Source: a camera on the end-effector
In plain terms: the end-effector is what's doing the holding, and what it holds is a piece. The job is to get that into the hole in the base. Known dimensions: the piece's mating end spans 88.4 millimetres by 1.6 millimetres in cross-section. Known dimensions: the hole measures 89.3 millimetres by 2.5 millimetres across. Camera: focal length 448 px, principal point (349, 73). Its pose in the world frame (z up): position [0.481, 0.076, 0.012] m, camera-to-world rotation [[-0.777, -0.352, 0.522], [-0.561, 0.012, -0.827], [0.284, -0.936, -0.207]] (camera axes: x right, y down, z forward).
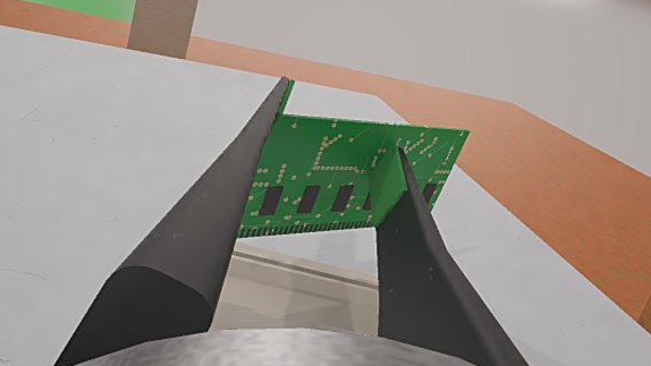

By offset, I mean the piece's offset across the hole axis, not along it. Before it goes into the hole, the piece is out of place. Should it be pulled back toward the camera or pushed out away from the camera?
Pulled back
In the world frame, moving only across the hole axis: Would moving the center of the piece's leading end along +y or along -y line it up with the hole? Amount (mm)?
+y, 8 mm
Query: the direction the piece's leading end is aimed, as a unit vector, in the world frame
[0.10, -0.04, -0.99]
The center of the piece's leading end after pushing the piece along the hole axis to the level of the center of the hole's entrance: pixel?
(329, 261)
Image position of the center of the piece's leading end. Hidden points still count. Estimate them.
(339, 228)
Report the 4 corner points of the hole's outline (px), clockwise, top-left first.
(209, 244), (434, 299), (435, 303), (207, 248)
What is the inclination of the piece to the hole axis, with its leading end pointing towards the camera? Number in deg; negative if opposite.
-5
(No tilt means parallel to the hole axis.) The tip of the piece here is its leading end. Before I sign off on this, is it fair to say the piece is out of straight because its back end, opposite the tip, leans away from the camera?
No
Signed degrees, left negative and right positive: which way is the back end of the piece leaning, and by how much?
+4°
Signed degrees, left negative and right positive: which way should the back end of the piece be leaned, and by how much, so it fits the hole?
-4°
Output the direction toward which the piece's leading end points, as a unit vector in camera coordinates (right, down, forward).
[-0.34, 0.89, 0.29]
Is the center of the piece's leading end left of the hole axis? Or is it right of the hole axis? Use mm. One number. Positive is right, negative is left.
0
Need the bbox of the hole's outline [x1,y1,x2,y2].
[207, 244, 435, 303]
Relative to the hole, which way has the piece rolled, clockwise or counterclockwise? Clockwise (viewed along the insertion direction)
counterclockwise
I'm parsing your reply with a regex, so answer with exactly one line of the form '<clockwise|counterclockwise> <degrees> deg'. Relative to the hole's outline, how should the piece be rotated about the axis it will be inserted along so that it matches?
clockwise 30 deg
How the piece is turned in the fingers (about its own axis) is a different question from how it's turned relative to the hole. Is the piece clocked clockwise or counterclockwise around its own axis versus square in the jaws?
counterclockwise
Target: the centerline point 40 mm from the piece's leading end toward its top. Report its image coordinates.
(377, 139)
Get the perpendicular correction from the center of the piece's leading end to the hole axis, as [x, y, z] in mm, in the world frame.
[-3.6, 7.7, 0.0]
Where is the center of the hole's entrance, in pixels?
(324, 274)
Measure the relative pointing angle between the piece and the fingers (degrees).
88°
